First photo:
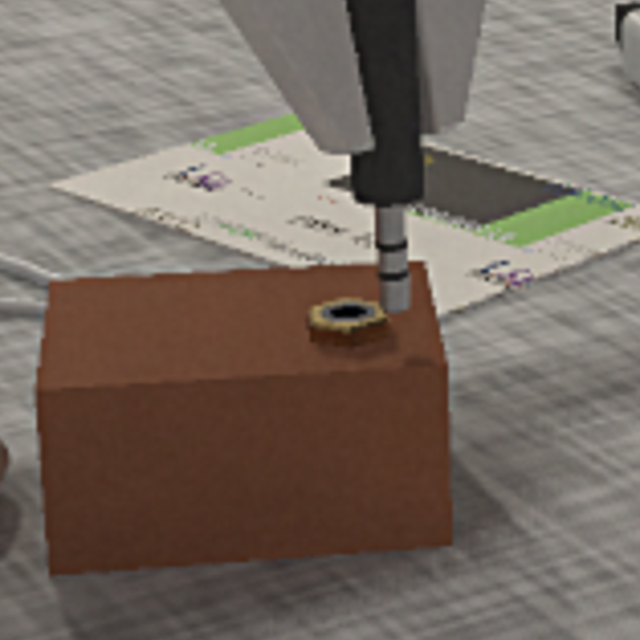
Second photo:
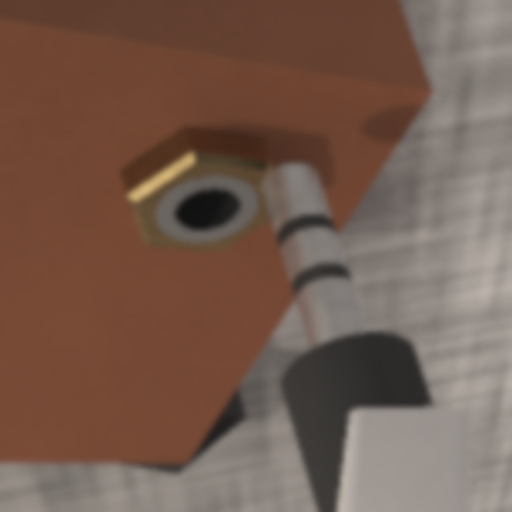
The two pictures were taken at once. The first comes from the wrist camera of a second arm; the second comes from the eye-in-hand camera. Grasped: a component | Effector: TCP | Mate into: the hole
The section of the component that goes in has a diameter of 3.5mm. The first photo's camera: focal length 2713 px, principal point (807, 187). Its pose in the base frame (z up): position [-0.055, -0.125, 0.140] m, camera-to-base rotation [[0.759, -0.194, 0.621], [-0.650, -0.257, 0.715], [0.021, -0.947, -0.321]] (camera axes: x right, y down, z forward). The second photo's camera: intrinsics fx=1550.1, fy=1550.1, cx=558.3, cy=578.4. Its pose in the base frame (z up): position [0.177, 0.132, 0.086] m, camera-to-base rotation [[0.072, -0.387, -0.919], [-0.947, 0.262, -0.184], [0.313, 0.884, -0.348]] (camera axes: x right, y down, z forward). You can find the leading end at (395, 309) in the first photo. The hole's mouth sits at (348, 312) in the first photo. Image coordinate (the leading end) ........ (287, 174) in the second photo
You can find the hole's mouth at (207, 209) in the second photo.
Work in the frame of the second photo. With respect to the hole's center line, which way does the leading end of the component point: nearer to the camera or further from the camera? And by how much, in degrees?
1.7 degrees nearer
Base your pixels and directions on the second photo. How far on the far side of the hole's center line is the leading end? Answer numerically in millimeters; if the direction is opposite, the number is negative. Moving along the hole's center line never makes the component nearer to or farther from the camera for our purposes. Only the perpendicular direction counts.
-2.8
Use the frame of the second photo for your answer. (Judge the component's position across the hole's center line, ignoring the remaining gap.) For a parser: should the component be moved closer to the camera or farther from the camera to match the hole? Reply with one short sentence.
It should be moved farther from the camera.
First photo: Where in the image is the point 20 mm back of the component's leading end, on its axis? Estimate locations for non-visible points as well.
(385, 144)
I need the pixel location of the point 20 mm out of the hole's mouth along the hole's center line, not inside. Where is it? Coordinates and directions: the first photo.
(342, 146)
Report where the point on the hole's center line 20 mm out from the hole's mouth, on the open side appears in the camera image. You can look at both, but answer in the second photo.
(288, 485)
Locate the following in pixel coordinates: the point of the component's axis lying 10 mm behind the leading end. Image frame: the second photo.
(331, 312)
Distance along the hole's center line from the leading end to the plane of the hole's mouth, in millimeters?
1.2 mm
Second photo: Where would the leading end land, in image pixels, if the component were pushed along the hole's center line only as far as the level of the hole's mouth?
(283, 159)
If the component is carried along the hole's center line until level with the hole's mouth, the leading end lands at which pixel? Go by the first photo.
(395, 319)
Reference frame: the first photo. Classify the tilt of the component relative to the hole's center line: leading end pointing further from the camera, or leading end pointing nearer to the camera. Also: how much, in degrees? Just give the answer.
0.9 degrees further
